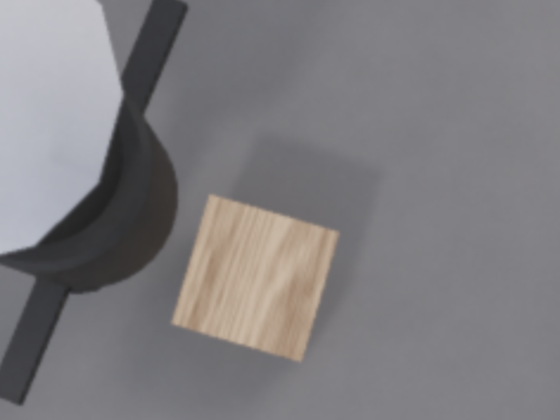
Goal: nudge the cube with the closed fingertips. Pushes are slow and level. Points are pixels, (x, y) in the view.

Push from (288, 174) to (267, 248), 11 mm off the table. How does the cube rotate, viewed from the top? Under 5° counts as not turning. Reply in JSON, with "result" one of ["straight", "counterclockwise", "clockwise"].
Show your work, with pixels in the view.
In the view, it goes mostly down.
The center of mass is at (258, 283).
The push's line passes through the center of mass.
Pushing down, through the center of mass, slides it with almost no turn.
Answer: {"result": "straight"}
